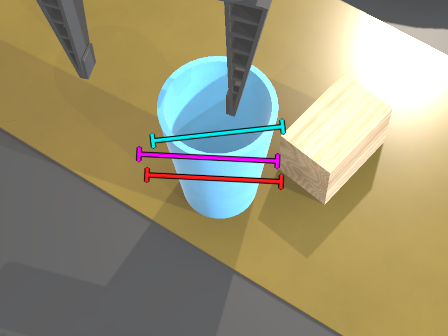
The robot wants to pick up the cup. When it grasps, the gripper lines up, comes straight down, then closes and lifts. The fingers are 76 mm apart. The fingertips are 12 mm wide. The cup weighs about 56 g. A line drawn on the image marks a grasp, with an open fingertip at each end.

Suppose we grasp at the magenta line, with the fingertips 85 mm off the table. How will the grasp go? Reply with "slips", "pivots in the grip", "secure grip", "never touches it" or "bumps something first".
slips
